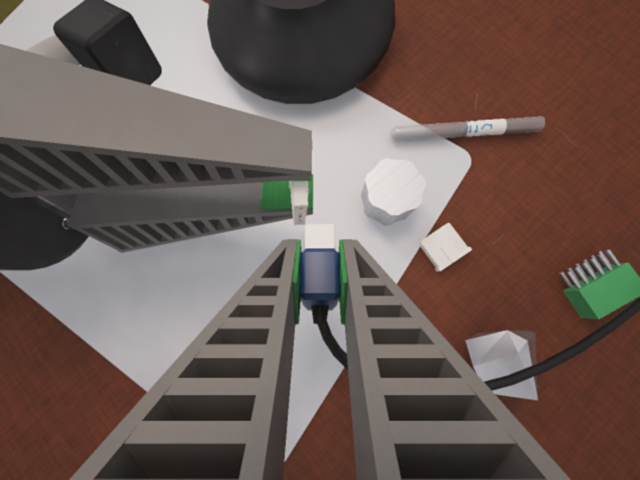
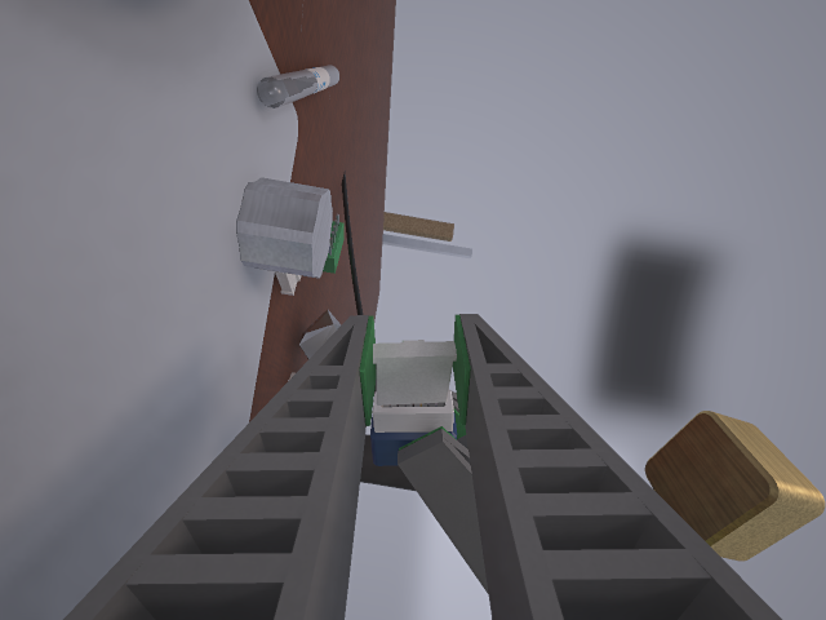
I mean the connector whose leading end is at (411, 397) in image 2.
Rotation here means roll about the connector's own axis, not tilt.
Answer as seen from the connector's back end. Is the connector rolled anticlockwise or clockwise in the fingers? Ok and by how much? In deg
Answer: Anticlockwise, 5 degrees
